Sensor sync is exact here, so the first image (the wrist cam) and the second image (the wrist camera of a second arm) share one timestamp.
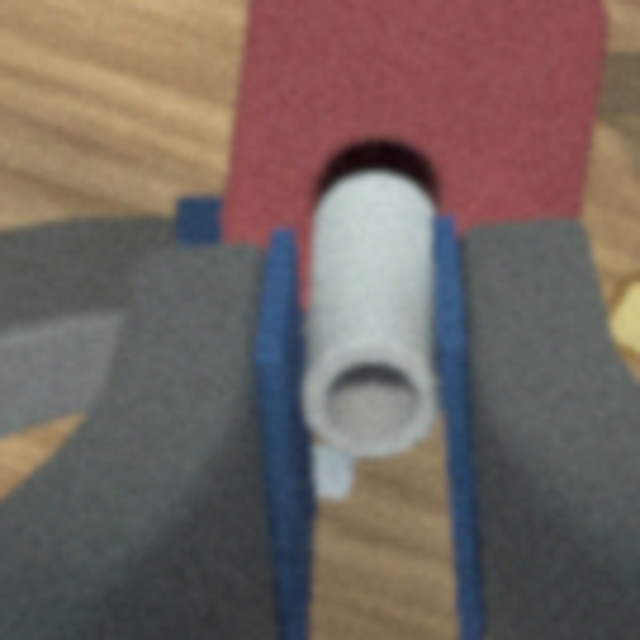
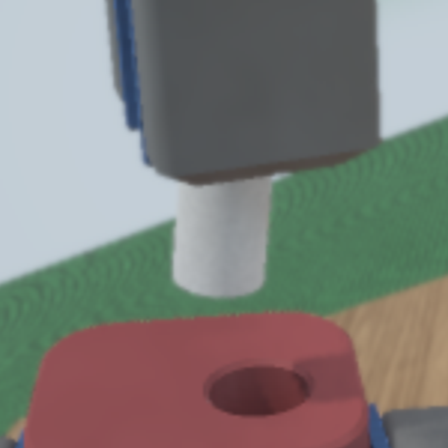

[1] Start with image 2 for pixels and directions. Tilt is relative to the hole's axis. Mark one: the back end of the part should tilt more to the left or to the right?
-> left

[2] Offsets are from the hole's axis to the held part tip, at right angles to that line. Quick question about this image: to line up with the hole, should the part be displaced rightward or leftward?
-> It should be displaced rightward.
